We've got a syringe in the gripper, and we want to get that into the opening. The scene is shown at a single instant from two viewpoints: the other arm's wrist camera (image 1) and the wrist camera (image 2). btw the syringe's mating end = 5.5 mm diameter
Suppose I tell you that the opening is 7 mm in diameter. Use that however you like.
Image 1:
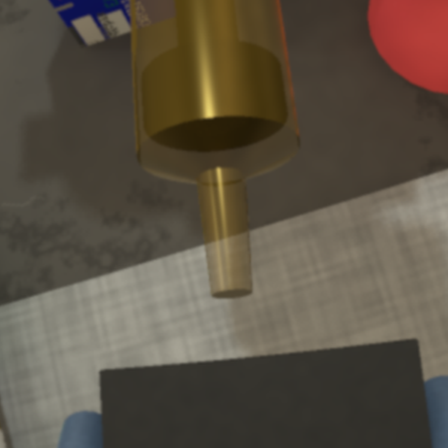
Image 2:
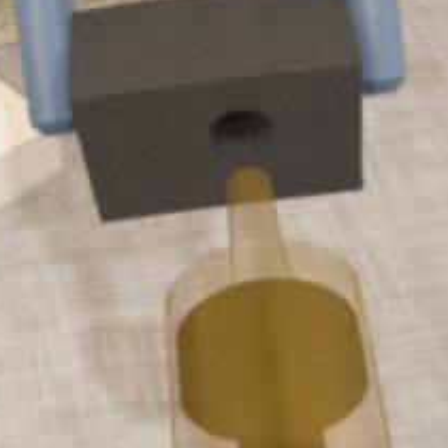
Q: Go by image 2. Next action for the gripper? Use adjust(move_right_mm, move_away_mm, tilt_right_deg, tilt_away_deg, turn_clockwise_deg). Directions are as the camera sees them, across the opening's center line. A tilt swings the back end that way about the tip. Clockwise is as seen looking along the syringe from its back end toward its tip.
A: adjust(-0.1, 0.2, 0, 0, 0)
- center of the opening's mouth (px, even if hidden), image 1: (239, 368)
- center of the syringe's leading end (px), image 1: (232, 294)
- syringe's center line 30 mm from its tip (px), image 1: (208, 49)
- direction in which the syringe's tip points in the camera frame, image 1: [0.08, 0.94, -0.33]
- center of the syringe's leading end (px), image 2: (248, 183)
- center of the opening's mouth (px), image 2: (241, 134)
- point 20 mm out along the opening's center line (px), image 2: (258, 272)
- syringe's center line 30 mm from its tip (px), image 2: (279, 429)
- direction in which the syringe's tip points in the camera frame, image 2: [-0.10, -0.85, 0.51]
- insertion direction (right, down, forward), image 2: [-0.10, -0.85, 0.51]
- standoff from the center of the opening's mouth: 8 mm
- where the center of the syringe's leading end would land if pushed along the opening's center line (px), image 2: (242, 132)
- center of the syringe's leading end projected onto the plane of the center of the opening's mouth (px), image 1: (238, 368)
